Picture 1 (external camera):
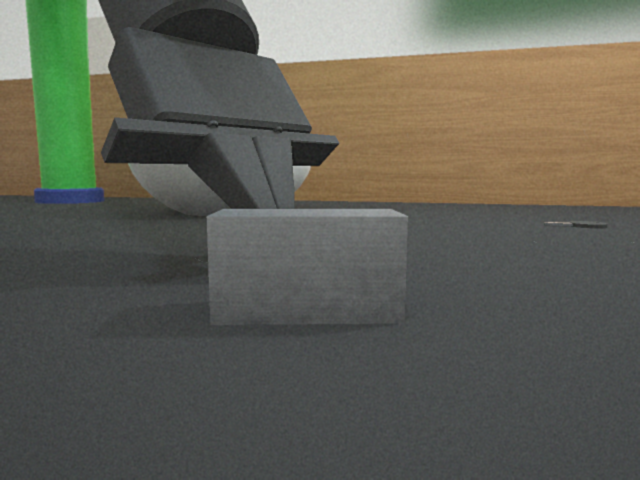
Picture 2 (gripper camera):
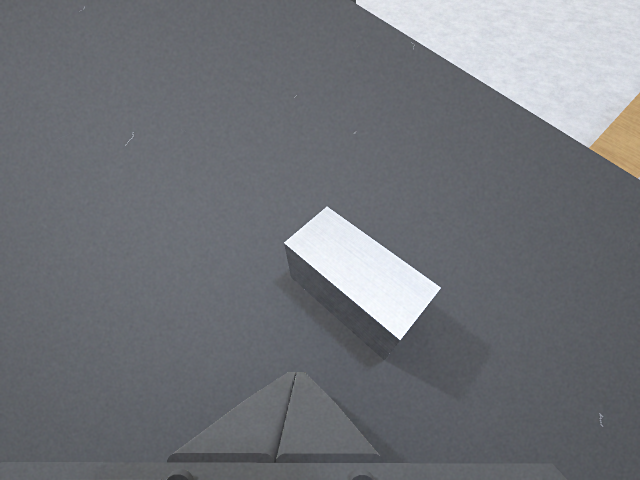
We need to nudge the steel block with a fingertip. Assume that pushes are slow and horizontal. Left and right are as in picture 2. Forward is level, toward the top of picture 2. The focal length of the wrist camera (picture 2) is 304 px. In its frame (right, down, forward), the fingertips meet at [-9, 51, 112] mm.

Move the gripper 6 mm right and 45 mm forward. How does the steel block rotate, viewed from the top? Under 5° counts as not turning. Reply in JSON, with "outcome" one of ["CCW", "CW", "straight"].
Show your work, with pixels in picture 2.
The push goes from [296, 376] to [313, 268].
In picture 2, it goes mostly up.
The center of mass is at [355, 281].
The push's line passes left of the center of mass.
Pushing up, left of the center of mass, turns it clockwise.
Answer: {"outcome": "CW"}

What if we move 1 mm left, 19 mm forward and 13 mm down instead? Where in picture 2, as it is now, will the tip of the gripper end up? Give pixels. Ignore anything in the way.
[297, 334]

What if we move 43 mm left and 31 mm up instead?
[138, 358]

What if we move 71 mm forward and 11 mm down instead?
[303, 235]

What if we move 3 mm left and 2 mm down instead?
[289, 377]

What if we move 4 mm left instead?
[286, 376]
